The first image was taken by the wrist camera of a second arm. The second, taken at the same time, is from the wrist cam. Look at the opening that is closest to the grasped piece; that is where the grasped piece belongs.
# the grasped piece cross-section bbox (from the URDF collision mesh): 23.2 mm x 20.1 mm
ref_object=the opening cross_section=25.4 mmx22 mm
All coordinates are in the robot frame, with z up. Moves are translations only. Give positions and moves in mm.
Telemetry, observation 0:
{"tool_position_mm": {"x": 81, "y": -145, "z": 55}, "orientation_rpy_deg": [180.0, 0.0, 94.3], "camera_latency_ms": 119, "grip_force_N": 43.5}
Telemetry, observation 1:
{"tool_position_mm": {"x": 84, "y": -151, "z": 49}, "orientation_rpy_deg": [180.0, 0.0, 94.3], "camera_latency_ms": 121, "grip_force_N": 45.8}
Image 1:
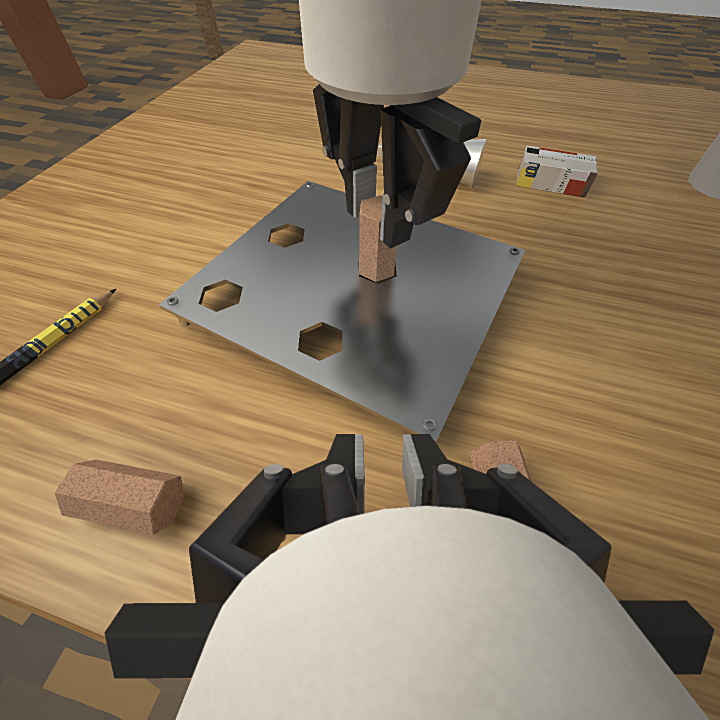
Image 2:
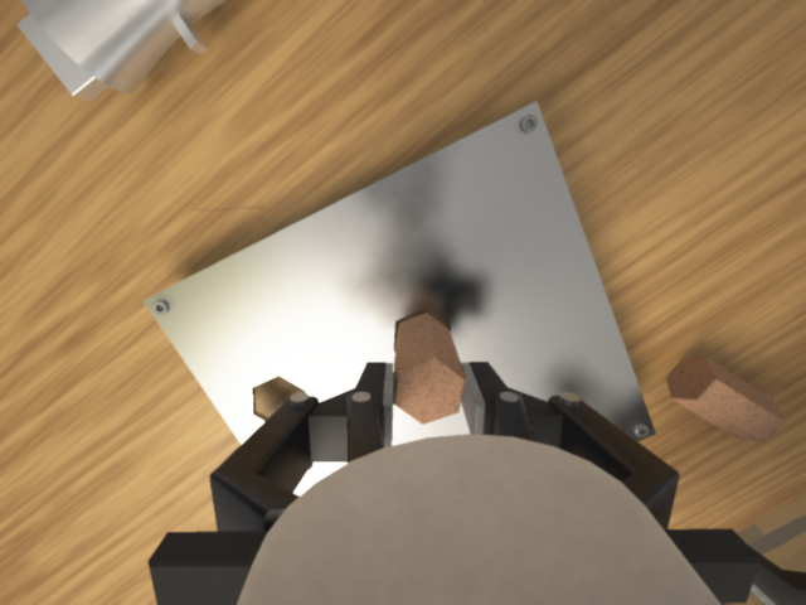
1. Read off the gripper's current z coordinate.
49 mm

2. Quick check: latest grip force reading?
45.8 N

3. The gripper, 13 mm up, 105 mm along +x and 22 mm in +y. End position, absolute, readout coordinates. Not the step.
{"x": 189, "y": -129, "z": 62}
